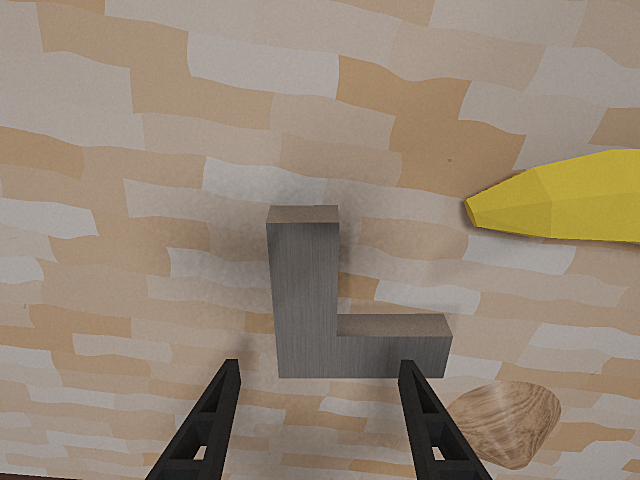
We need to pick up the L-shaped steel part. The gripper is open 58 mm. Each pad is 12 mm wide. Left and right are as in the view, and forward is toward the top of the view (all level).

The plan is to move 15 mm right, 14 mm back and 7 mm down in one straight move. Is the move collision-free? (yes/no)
yes

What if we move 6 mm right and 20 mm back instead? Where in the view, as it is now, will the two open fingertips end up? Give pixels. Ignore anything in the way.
(259, 405) and (408, 406)

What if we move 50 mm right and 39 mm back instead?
(370, 436) and (509, 437)

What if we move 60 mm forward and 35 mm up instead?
(177, 303) and (460, 304)

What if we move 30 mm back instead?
(247, 421) and (391, 422)

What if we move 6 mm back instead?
(241, 382) and (397, 383)

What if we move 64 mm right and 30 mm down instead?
(401, 316) and (536, 316)

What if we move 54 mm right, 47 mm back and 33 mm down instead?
(370, 382) and (486, 382)
